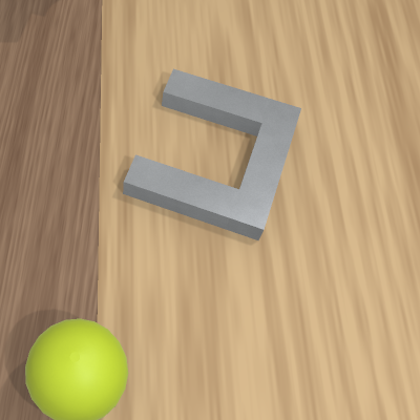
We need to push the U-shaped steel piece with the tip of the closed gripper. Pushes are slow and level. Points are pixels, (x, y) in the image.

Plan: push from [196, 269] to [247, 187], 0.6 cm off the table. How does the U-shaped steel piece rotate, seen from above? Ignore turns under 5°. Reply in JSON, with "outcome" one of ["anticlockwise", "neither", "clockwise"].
{"outcome": "anticlockwise"}
